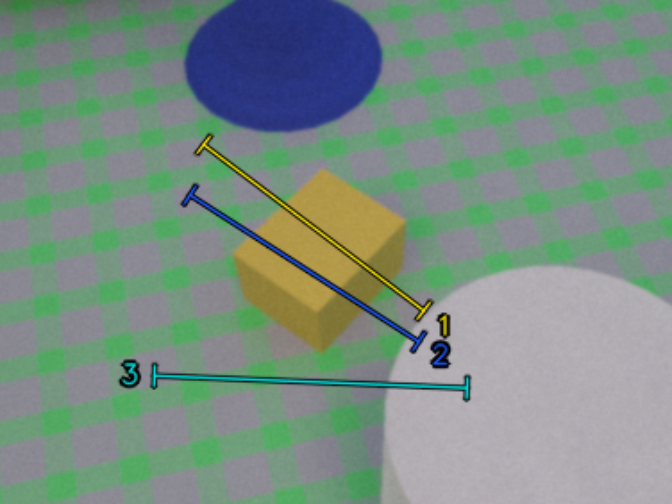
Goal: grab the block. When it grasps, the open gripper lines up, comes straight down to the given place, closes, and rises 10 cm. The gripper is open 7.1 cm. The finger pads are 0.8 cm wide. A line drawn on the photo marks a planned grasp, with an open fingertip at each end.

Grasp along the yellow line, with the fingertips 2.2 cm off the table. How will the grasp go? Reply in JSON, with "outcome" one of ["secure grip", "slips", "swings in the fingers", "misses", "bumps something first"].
{"outcome": "misses"}
